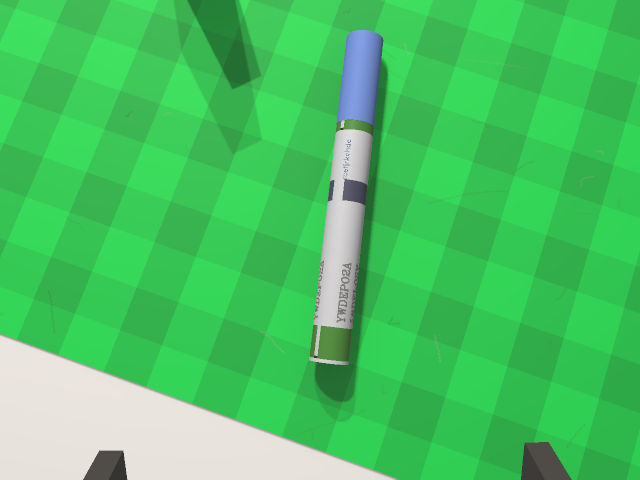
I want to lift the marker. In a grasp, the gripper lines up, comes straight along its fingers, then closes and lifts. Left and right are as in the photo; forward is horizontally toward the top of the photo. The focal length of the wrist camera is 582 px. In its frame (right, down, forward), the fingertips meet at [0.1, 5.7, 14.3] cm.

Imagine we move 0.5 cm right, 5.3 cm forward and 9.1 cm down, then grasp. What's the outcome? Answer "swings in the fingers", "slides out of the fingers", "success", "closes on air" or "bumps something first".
success

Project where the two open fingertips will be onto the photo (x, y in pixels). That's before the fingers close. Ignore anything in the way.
[219, 283] and [452, 278]

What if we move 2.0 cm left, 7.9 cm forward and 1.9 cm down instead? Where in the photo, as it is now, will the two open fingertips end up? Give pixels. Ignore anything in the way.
[94, 180] and [417, 174]

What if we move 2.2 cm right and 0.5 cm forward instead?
[220, 453] and [610, 445]

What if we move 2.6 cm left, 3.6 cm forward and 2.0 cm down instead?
[69, 327] and [401, 321]

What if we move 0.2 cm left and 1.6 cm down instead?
[142, 459] and [493, 453]
